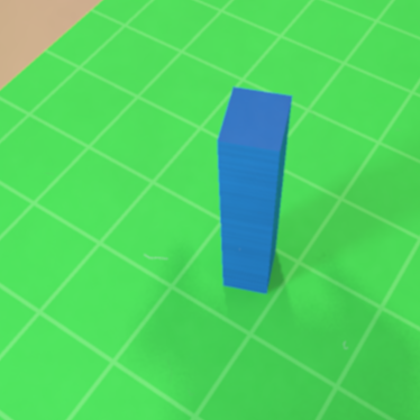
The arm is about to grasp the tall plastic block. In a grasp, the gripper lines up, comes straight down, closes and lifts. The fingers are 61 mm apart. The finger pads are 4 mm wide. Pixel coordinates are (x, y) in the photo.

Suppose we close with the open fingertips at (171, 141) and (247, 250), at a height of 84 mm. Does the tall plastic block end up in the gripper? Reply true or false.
false
